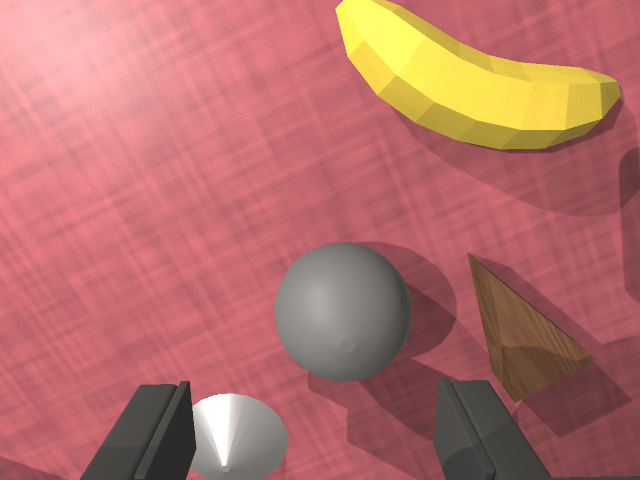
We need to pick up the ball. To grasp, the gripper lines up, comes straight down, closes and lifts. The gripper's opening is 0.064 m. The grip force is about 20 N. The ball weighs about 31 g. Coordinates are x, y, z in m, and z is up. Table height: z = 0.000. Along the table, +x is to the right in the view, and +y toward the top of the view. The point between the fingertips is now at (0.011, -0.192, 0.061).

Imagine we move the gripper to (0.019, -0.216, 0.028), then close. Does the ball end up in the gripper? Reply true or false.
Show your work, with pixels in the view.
Open fingertips: (247, 407) and (427, 405)
Their height above the table: 0.028 m
Way in: clear.
Between the pads: nothing. They close 0.002 m to the side of it.
Answer: false
